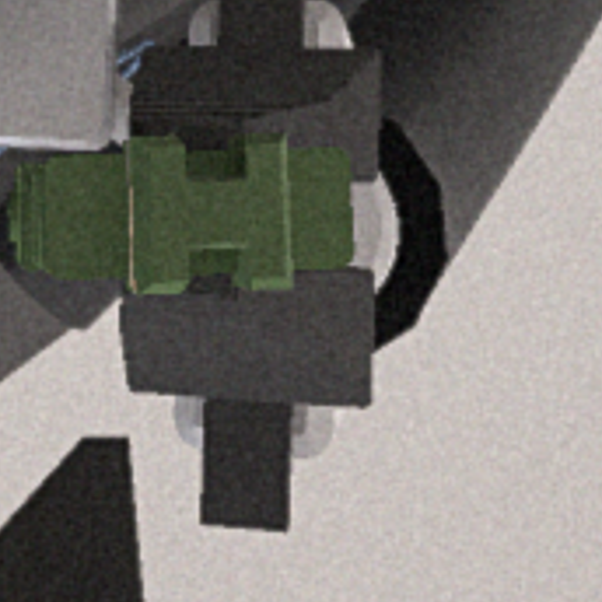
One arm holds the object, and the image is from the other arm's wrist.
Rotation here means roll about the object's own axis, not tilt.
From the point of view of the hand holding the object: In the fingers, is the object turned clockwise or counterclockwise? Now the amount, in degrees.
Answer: Clockwise, 5 degrees
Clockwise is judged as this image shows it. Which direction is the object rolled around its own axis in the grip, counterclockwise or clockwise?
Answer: Counterclockwise
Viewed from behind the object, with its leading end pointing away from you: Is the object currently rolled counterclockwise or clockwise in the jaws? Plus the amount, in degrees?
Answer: Clockwise, 5 degrees
